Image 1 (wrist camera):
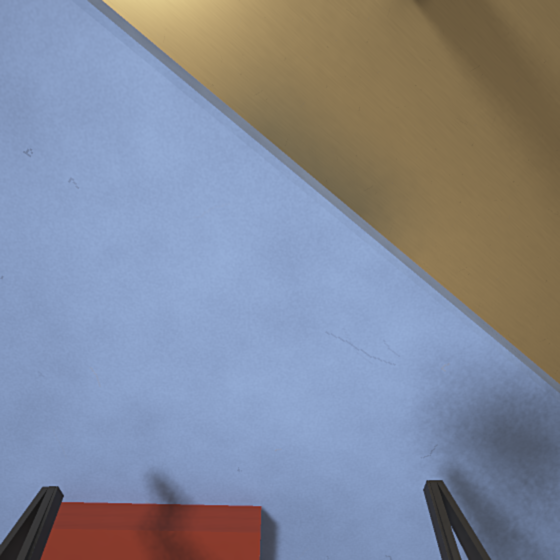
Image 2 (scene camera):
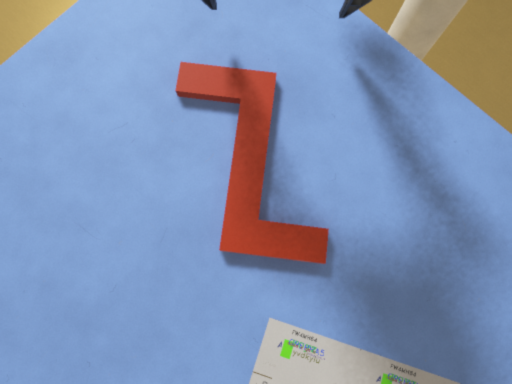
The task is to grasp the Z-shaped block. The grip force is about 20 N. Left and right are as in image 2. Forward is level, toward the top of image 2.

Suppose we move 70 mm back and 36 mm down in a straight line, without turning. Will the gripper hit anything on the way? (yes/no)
yes
